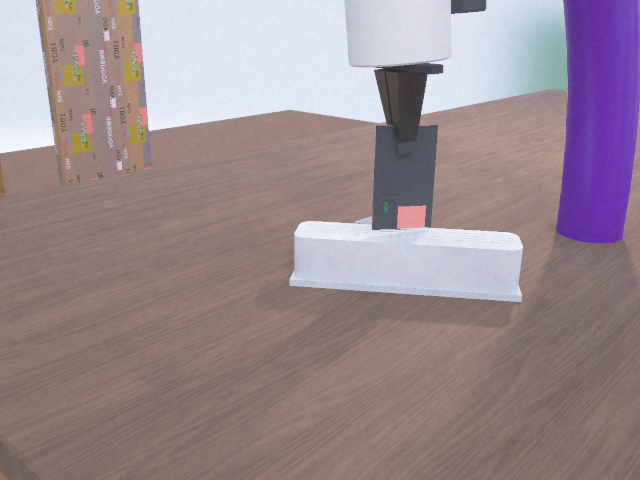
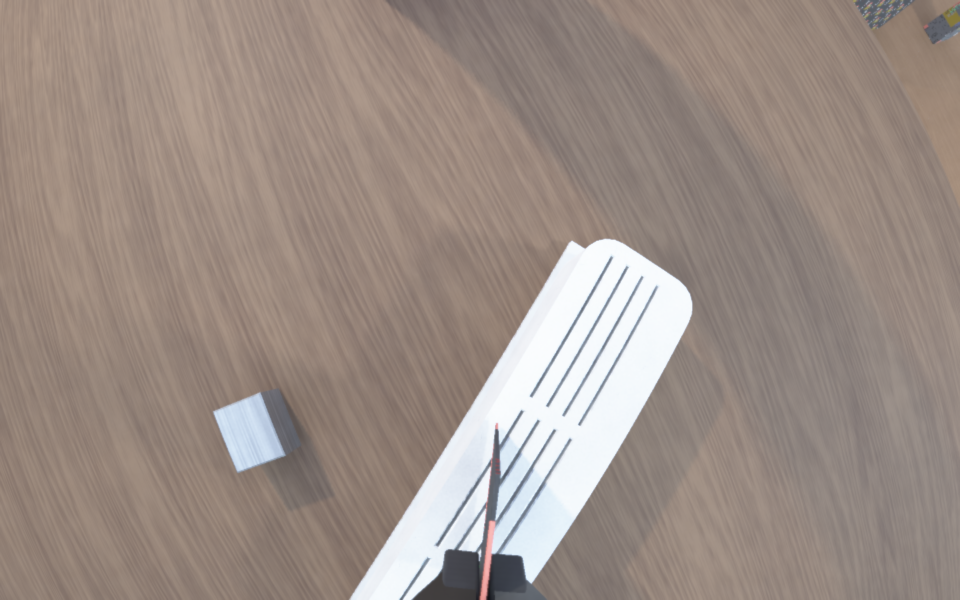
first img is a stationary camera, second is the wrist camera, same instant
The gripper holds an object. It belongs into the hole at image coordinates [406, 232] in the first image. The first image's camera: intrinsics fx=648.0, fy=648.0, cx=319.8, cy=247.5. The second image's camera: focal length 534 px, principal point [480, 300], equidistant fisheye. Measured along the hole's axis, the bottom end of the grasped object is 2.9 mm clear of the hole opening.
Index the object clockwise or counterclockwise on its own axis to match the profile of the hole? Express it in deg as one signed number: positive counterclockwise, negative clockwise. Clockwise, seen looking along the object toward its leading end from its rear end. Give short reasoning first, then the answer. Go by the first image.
Across its leading end, its midline runs from [373, 230] to [429, 227]
Matched to the hole, that would run from [371, 226] to [432, 230]
So it's rolled about 25° counterclockwise
So: -25
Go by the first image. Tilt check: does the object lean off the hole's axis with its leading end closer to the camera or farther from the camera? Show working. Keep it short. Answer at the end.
If it were straight, the object would be seen about 71° from end-on
It's seen about 77° from end-on
Its rear end leans 77 - 71 = 6° farther from the camera, so its leading end points closer to the camera
So: Closer
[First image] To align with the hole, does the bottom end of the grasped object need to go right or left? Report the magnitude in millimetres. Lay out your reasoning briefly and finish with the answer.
Leading end at [401, 228], hole at [406, 232]
Gap along the axis ≈ 2.9 mm
Pushed straight in, it lands at [401, 231]
Its miss has a component of 5.5 px left
Scale that way ≈ 1.2 px/mm
Offset = 5.5 / 1.2 = 4.6 mm
So: 4.6 mm right
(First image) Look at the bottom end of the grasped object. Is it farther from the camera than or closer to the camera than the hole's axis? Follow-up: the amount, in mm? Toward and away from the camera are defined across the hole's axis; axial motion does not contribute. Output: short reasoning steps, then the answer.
The first image: leading end at [401, 228], hole at [406, 232]
The second image: leading end at [487, 503], hole at [495, 490]
Let g be the gap along the axis, d the offset away from the first image's camera, and s the offset to the right in the first image
s ≈ -4.6 mm
In the first image it looks 2.9 mm out along the axis: 0.95 g + 0.32 d = 2.9
In the second image it looks 3.5 mm out along the axis: 0.28 g - 0.71 d - 0.65 s = 3.5
Solving: g = 2.9 mm, d = 0.4 mm
So: 0.4 mm farther
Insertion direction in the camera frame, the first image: [-0.01, 0.94, 0.35]
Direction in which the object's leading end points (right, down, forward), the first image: [-0.02, 0.96, 0.26]
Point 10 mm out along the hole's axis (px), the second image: [498, 498]
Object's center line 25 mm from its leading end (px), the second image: [486, 525]
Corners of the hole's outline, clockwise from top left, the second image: [535, 422], [539, 424], [456, 554], [453, 552]
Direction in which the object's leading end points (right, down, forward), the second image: [0.03, 0.13, 0.99]
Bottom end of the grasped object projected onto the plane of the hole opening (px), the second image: [487, 501]
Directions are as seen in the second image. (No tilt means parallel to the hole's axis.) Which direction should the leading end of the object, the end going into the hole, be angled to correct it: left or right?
left
